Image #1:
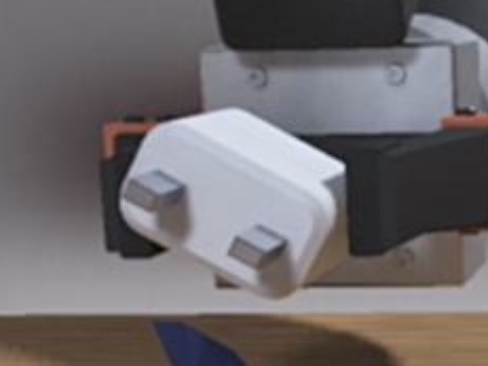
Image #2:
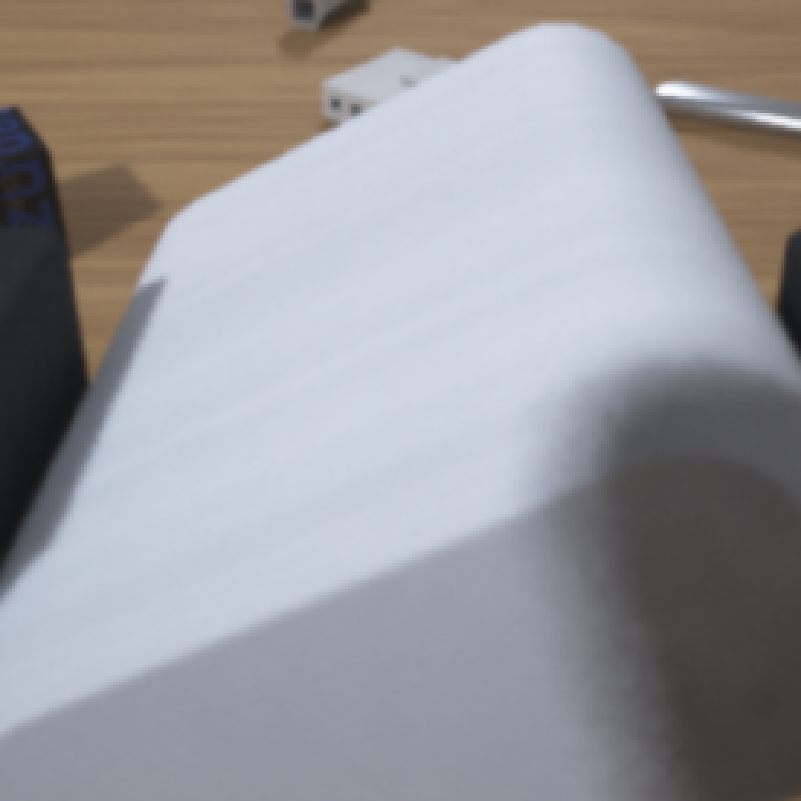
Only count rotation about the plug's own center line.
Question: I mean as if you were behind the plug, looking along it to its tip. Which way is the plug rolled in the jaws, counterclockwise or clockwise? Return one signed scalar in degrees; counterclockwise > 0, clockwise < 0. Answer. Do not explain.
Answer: 29
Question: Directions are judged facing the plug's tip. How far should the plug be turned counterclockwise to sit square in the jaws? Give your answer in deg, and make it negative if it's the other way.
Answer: 29
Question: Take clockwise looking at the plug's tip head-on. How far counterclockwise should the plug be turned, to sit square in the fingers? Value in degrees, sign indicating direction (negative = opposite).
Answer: 29
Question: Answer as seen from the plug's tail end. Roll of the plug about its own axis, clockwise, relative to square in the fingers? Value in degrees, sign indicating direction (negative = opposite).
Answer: -29
